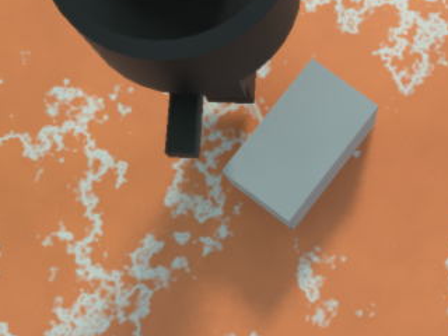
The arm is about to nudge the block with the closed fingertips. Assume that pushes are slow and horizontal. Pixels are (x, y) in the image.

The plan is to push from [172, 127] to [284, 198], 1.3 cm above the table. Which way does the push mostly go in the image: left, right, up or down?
right

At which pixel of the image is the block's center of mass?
[302, 146]

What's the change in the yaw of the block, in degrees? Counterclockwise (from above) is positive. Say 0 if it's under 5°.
49
